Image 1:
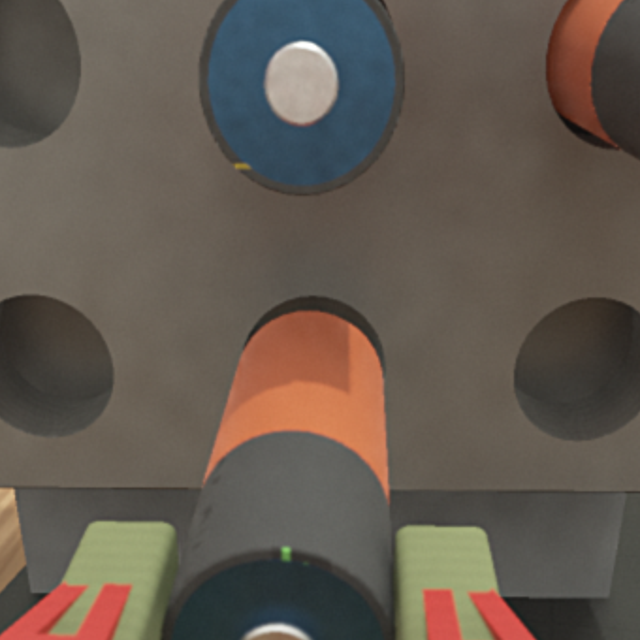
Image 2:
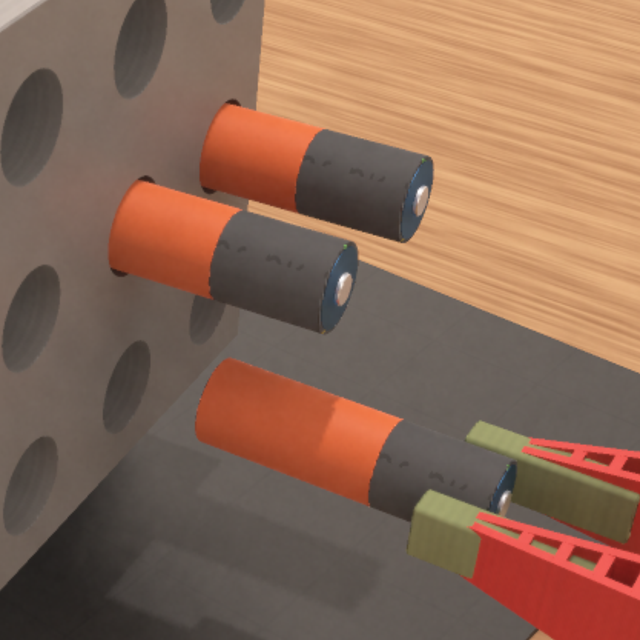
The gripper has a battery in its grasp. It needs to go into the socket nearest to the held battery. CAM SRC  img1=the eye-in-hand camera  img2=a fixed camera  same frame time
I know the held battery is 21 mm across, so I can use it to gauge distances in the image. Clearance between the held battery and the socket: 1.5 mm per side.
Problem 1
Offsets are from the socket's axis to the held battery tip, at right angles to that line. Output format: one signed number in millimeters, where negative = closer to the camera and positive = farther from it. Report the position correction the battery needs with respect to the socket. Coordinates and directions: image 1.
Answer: 5.2
